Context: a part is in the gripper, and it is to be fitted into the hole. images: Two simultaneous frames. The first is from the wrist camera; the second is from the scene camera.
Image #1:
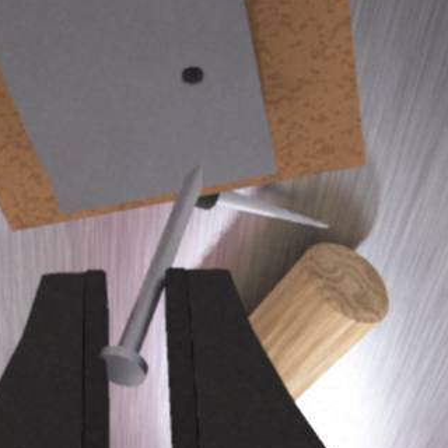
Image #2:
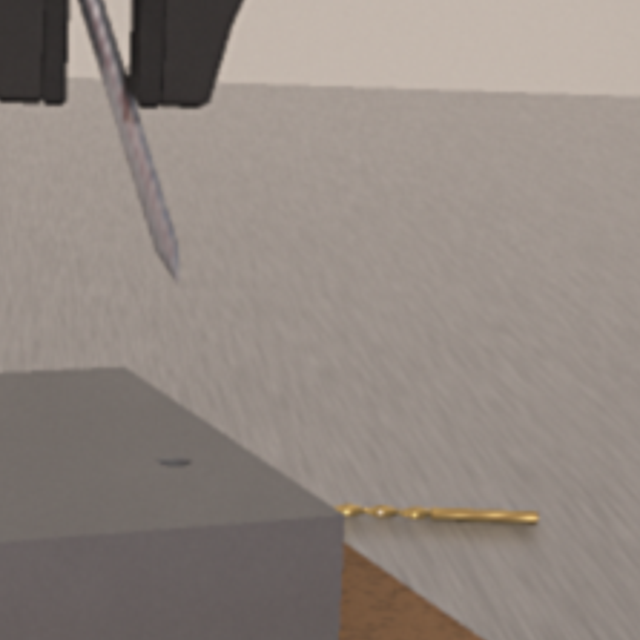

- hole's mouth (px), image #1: [192, 76]
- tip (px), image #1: [200, 164]
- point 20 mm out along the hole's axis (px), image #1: [204, 190]
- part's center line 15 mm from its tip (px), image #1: [161, 264]
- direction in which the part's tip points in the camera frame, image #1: [0.31, -0.67, 0.67]
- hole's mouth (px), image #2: [174, 461]
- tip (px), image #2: [177, 281]
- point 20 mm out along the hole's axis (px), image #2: [181, 234]
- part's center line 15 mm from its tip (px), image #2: [126, 115]
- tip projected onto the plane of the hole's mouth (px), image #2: [171, 461]
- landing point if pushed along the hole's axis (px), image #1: [190, 75]

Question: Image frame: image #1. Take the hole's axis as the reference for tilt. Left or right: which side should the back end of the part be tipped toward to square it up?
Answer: Right

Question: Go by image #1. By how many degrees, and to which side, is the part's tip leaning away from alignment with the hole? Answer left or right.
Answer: 19 degrees, right

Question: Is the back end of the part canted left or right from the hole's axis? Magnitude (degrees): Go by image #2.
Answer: 18° left

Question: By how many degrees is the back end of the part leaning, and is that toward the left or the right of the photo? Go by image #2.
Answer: 18°, toward the left.
